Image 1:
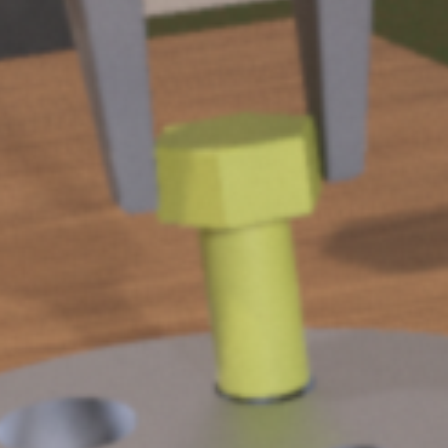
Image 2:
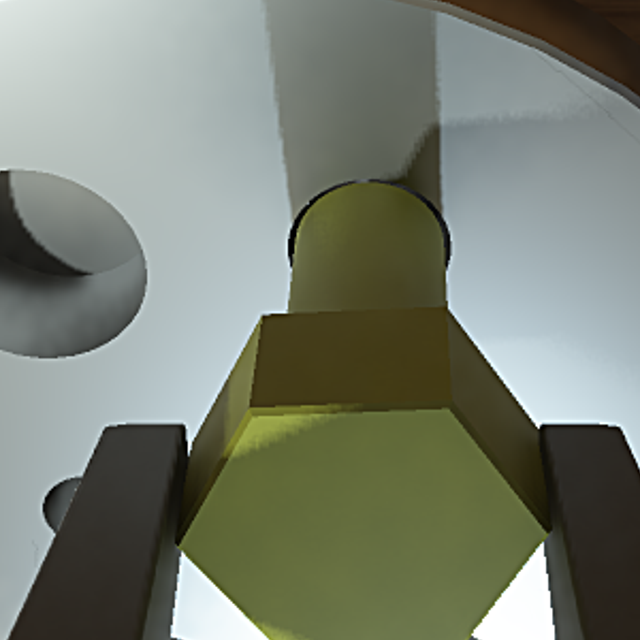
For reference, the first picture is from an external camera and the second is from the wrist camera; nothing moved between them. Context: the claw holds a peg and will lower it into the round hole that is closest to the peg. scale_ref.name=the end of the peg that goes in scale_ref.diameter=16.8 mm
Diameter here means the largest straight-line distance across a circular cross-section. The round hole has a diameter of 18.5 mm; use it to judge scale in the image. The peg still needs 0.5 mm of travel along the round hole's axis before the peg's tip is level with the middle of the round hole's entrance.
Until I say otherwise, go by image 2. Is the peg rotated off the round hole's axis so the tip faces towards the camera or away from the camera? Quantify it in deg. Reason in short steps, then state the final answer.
If it were straight, the peg would be seen about 33° from end-on
It's seen about 31° from end-on
Its rear end leans 33 - 31 = 2° towards the camera, so its tip points away from the camera
Answer: 2° away
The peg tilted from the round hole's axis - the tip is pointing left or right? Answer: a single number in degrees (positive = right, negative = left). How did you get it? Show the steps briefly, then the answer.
Tip at (369, 248)
30 mm back along its center line: (365, 410)
If it were straight, that would be at (370, 420)
The difference has a component of 5.7 px left
At about 10.54 px/mm, that's 5.7 / 10.54 = 0.5 mm
Its rear end leans asin(0.5 / 30) = 1° that way, so its tip points right
Answer: 1
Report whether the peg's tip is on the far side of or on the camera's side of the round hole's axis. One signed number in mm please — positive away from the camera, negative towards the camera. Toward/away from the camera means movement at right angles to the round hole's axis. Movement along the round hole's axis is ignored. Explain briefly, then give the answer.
Image 2: tip at (369, 248), round hole at (369, 249)
Image 1: tip at (263, 381), round hole at (264, 384)
Let g be the gap along the axis, d the offset away from image 2's camera, and s the offset to the right in image 2
s ≈ 0.0 mm
In image 2 it looks -0.2 mm out along the axis: 0.55 g + 0.84 d = -0.2
In image 1 it looks 0.7 mm out along the axis: 0.93 g - 0.35 d + 0.11 s = 0.7
Solving: g = 0.5 mm, d = -0.6 mm
Answer: -0.6
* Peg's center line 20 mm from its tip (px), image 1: (250, 277)
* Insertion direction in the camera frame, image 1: [0.12, 0.98, 0.14]
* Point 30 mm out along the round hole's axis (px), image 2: (370, 422)
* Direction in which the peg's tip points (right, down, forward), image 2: [0.02, -0.54, 0.84]
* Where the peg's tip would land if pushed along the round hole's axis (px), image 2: (369, 245)
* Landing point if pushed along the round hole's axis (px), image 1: (263, 383)
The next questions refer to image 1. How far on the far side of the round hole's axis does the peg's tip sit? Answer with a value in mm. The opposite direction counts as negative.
0.6
